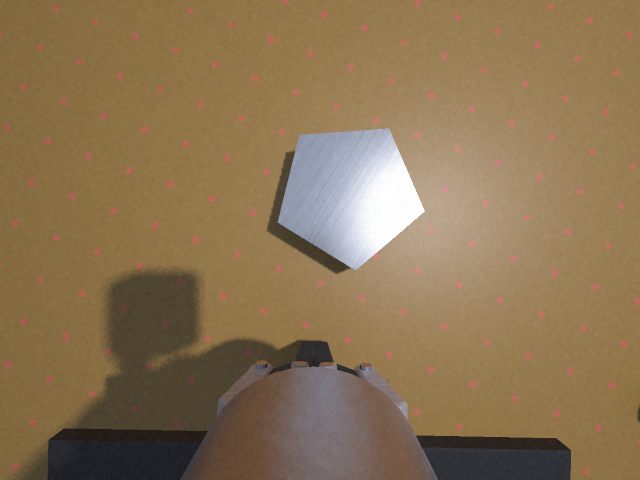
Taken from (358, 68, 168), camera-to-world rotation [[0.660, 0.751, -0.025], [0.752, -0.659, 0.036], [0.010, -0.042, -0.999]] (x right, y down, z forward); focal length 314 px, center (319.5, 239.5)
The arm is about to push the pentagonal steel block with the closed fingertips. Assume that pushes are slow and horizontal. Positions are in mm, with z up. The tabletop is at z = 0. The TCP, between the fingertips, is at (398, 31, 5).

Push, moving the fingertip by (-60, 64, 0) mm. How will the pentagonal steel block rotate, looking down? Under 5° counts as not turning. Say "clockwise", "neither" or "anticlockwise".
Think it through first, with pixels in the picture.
The push goes from (313, 360) to (329, 189).
In the picture, it goes mostly up.
The center of mass is at (347, 196).
The push's line passes left of the center of mass.
Pushing up, left of the center of mass, turns it clockwise.
Answer: clockwise

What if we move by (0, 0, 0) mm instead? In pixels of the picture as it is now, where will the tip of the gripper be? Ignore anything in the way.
(314, 359)

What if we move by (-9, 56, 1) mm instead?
(385, 274)

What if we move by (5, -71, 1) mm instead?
(212, 464)

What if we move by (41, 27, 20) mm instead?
(419, 405)
